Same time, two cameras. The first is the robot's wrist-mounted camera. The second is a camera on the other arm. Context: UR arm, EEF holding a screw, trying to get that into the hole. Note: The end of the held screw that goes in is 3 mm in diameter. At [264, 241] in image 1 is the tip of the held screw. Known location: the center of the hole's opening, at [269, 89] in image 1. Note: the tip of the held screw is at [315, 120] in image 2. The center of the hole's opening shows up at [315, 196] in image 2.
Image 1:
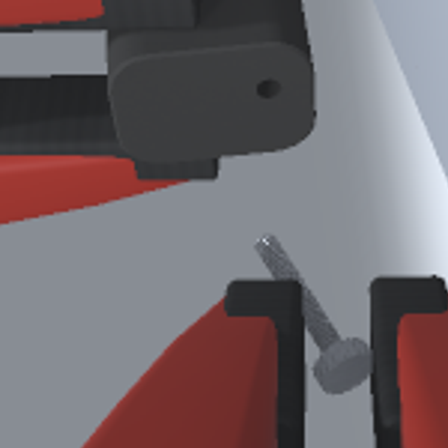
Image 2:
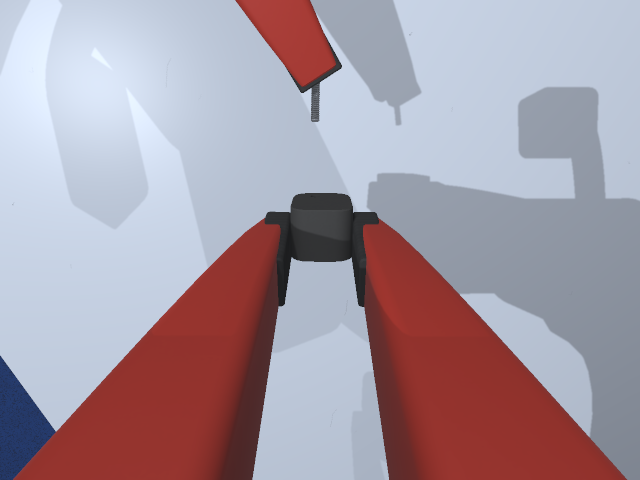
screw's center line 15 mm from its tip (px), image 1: [320, 328]
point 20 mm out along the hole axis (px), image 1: [284, 197]
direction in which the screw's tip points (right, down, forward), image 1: [-0.47, -0.71, 0.53]
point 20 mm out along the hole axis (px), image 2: [315, 140]
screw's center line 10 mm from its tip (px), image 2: [315, 92]
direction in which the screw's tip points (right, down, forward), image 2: [-0.02, 1.00, -0.05]
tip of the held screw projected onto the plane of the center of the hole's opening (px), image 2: [315, 198]
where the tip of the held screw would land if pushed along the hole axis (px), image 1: [245, 91]
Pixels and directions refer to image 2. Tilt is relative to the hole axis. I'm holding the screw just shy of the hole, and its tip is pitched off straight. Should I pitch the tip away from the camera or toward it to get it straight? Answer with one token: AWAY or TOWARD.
AWAY
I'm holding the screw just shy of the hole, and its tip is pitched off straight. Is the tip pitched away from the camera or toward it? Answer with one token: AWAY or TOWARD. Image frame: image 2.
TOWARD
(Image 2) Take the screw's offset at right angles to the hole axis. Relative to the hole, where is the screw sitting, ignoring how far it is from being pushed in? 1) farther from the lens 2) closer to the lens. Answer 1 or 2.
2
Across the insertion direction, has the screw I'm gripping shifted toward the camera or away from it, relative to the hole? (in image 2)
It has shifted toward the camera.
